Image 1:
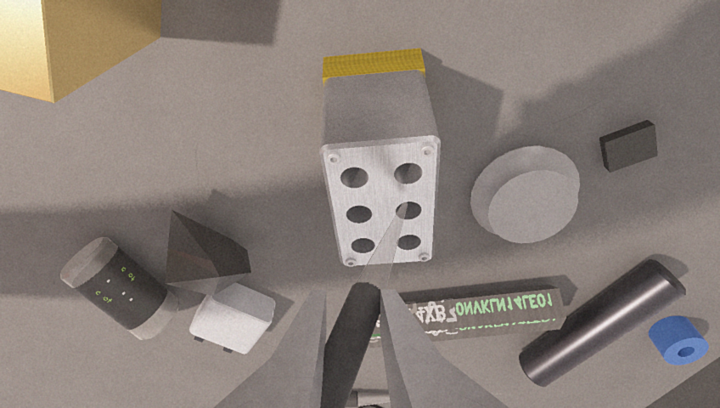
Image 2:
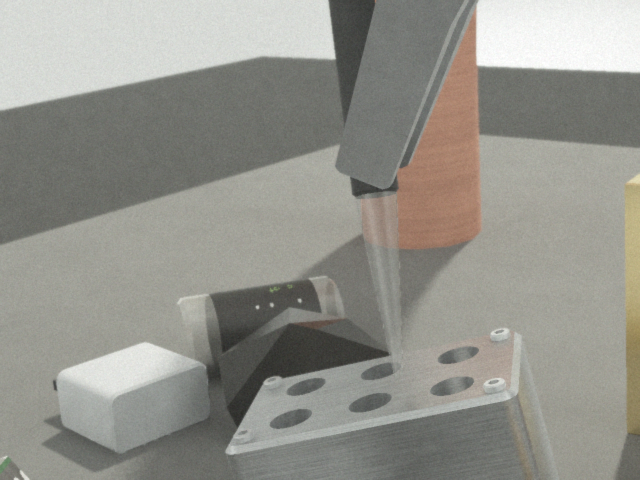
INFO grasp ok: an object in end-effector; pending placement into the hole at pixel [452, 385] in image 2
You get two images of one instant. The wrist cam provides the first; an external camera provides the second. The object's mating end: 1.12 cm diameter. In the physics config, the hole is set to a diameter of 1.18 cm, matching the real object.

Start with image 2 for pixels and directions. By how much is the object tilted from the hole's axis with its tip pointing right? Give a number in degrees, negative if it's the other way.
-9

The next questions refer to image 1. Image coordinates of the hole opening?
(408, 173)

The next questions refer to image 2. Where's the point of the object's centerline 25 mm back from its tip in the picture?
(387, 283)

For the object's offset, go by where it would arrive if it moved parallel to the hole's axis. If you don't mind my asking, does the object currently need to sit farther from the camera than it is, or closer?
closer

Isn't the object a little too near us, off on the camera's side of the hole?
No

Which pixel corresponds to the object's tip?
(398, 378)

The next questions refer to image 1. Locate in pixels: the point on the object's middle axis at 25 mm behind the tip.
(388, 245)

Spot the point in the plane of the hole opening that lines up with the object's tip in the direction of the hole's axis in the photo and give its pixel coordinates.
(404, 197)

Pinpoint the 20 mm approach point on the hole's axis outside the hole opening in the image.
(413, 208)

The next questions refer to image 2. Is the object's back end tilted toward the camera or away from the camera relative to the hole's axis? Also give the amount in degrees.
19° away

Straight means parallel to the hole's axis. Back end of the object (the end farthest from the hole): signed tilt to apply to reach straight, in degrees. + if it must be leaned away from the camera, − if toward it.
-19°

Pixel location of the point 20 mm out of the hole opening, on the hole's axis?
(432, 314)

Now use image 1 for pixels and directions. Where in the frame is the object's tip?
(405, 204)

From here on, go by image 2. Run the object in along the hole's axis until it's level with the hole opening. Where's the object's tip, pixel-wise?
(403, 393)

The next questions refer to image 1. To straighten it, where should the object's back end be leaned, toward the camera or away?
It should be leaned away from the camera.

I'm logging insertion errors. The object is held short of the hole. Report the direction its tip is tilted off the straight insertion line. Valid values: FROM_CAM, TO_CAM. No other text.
FROM_CAM
